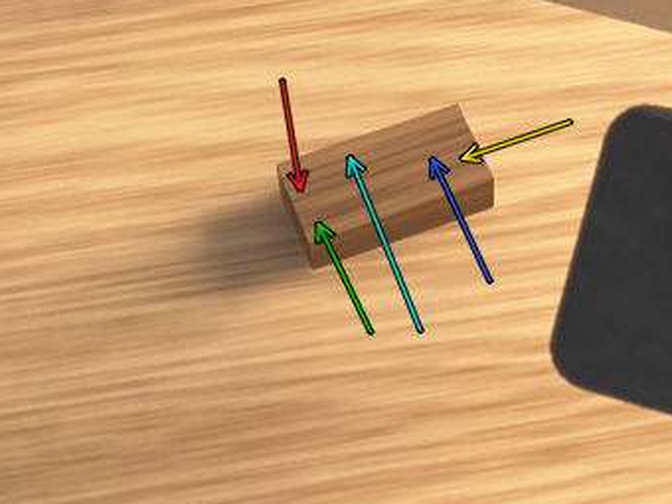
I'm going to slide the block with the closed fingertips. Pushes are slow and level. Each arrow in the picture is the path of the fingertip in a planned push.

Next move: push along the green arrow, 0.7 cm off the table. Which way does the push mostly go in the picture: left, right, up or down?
up

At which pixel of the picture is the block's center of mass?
(385, 185)

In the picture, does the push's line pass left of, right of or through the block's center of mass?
Left of it

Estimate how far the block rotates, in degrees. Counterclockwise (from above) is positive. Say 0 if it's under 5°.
-27
